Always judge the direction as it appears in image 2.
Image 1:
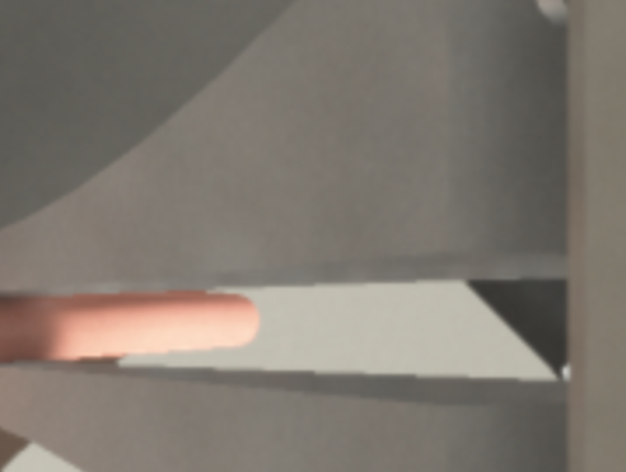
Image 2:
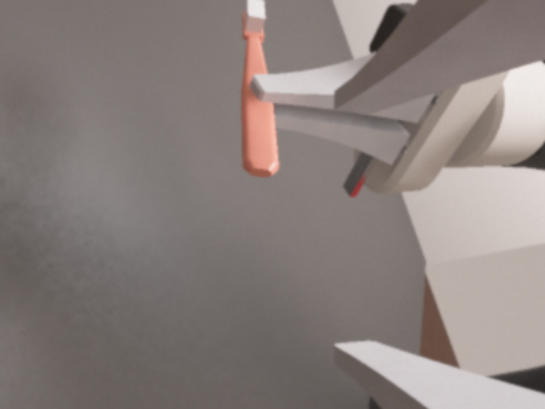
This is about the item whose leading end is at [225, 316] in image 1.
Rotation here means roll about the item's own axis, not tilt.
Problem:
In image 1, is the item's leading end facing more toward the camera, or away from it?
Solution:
away
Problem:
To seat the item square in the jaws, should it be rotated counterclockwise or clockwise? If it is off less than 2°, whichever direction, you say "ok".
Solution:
clockwise
